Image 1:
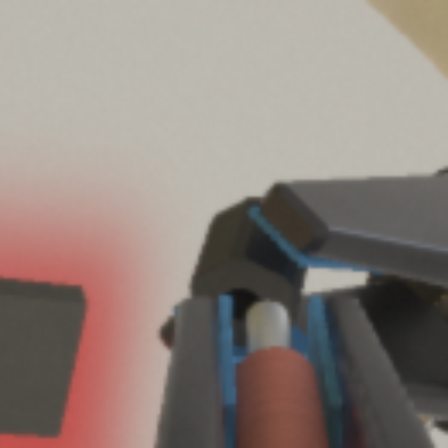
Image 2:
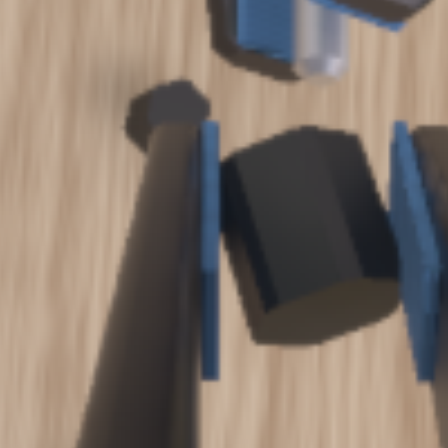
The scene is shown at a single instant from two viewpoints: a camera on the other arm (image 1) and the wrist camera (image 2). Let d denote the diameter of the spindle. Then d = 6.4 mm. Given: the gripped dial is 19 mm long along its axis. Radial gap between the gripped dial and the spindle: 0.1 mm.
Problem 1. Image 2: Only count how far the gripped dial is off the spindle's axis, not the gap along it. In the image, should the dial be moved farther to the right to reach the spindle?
Yes
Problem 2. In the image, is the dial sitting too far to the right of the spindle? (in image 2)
No
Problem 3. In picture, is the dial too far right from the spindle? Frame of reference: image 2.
No
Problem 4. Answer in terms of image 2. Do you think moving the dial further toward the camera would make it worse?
No
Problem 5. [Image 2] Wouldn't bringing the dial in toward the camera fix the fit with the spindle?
Yes
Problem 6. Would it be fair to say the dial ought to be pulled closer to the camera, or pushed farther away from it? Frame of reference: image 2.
pulled
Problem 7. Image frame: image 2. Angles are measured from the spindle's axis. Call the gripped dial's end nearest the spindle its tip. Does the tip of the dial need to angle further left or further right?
Further right
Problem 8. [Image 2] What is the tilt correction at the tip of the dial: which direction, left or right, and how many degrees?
Right, 16°
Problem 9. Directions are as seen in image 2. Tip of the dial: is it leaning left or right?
Left.
